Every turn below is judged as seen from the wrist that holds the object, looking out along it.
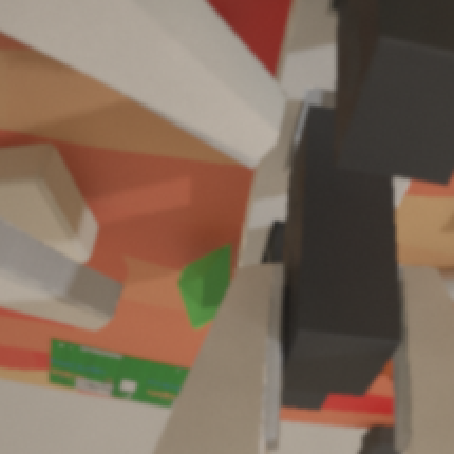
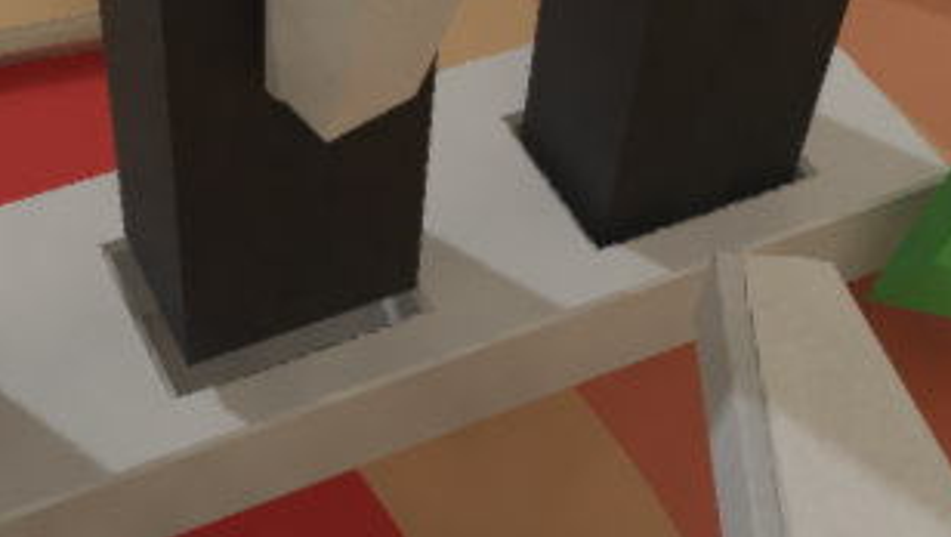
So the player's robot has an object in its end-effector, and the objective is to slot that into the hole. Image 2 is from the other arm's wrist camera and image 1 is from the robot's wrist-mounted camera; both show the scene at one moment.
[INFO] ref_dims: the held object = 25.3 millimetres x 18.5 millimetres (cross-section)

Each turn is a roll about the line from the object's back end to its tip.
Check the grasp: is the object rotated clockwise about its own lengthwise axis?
yes
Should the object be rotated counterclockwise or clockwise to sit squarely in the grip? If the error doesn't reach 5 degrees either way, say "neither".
counterclockwise
